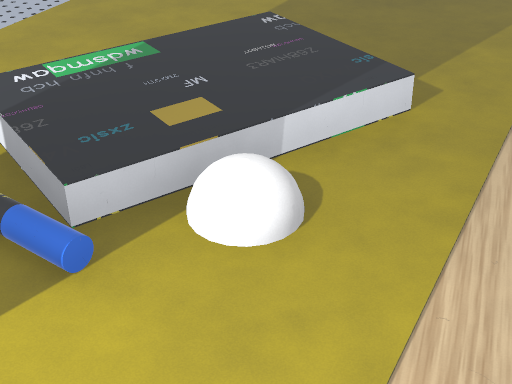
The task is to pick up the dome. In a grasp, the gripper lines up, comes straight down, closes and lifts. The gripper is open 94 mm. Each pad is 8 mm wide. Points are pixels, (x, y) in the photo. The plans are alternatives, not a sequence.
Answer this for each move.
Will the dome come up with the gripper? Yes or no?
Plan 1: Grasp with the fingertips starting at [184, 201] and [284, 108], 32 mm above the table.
No
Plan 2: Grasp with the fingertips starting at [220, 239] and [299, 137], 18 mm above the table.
No
